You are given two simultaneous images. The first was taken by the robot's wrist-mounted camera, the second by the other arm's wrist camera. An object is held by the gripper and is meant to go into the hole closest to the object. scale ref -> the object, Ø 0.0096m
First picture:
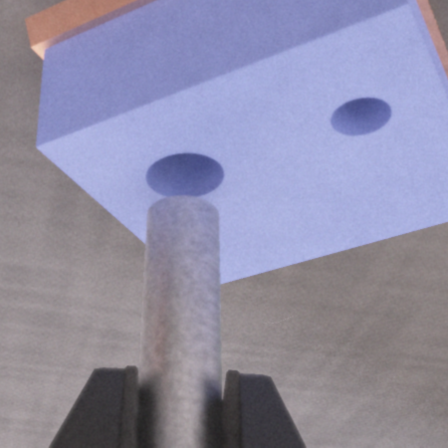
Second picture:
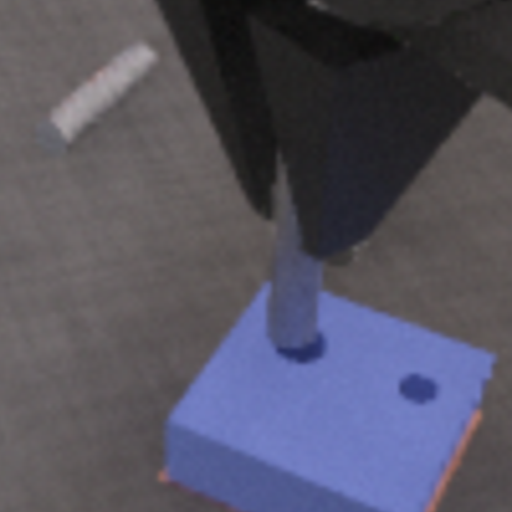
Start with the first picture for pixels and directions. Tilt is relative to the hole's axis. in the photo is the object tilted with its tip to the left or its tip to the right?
right

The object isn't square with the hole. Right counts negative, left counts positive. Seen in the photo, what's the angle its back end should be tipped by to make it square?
-3.3°

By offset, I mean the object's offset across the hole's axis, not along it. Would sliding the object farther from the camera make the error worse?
Yes

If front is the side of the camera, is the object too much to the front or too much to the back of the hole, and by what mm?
Too much to the back, 2.8 mm.

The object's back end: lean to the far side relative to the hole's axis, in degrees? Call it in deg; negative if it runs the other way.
0.1
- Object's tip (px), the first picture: x=183, y=215
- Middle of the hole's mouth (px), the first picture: x=185, y=176
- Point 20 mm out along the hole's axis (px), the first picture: x=192, y=315
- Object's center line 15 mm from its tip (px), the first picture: x=181, y=320
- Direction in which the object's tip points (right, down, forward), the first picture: [0.04, -0.80, 0.60]
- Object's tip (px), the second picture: x=290, y=331
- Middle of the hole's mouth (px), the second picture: x=300, y=343
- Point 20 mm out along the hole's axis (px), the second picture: x=314, y=263
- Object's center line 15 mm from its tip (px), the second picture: x=296, y=268
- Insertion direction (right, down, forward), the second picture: [-0.01, 0.59, 0.81]
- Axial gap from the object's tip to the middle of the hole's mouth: 4.3 mm
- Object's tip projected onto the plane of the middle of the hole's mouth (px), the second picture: x=287, y=347
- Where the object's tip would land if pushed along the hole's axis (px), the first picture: x=181, y=188

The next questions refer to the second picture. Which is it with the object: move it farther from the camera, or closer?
Move it farther from the camera, 1.6 mm.

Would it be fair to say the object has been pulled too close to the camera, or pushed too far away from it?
pulled

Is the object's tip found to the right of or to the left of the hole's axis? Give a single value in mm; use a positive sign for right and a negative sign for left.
-2.3

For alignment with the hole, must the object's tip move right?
Yes
